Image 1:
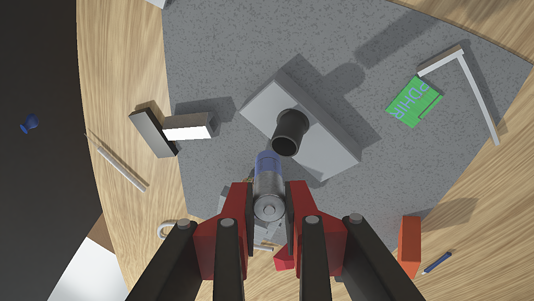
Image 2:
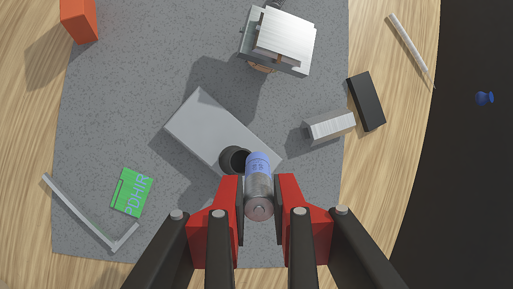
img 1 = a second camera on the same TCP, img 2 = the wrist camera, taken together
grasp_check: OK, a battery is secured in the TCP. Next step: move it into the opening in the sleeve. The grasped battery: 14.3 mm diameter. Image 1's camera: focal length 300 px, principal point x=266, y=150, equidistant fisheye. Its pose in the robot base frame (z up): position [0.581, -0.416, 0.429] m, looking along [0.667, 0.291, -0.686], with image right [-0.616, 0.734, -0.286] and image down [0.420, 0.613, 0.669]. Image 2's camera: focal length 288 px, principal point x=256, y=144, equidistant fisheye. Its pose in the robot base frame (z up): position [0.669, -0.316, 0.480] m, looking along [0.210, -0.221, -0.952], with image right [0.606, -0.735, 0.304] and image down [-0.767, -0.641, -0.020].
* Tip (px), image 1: x=267, y=161
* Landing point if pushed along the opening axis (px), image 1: x=274, y=145
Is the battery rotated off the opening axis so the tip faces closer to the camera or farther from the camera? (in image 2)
Farther
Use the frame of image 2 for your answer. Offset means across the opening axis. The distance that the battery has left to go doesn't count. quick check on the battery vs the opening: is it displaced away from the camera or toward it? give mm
away from the camera, 6 mm
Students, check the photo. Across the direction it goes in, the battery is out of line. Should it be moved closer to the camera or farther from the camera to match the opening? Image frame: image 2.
Closer
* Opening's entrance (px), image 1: x=284, y=146
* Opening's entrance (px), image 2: x=242, y=161
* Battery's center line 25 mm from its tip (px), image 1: x=268, y=181
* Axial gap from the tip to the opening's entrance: 14 mm
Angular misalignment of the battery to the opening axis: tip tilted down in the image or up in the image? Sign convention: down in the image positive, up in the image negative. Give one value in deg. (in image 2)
-25
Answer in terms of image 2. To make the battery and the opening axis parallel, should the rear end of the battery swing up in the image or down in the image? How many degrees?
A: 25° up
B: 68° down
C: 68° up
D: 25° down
A
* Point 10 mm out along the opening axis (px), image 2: x=246, y=162
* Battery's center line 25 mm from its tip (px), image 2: x=258, y=182
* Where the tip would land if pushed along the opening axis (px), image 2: x=250, y=161
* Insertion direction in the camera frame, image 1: [0.29, -0.67, 0.69]
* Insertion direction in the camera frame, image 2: [-0.30, 0.02, 0.95]
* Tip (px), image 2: x=257, y=162
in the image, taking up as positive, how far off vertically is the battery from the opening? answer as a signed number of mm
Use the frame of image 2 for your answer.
+1 mm
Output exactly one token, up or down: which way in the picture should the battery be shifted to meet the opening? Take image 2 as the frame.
down
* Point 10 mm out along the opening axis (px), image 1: x=279, y=158
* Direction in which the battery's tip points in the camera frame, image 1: [-0.01, -0.37, 0.93]
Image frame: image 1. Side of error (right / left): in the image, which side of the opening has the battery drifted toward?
Left
